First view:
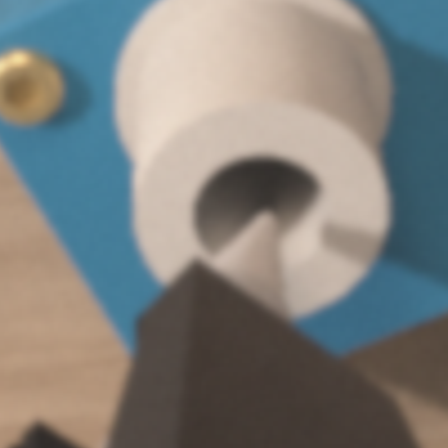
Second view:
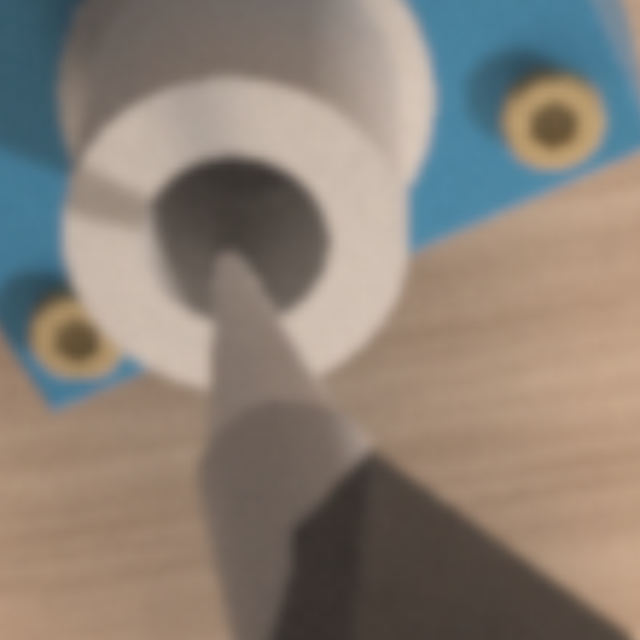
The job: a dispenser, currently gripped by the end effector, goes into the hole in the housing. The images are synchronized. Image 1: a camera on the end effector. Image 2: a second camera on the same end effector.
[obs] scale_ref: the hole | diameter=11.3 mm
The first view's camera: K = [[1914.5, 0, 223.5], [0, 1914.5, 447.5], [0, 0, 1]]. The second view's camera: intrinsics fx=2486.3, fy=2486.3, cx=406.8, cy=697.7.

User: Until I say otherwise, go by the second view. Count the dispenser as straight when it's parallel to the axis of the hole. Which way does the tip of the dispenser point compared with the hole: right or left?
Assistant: Left

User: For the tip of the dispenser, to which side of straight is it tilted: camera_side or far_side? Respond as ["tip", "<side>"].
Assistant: ["tip", "camera_side"]
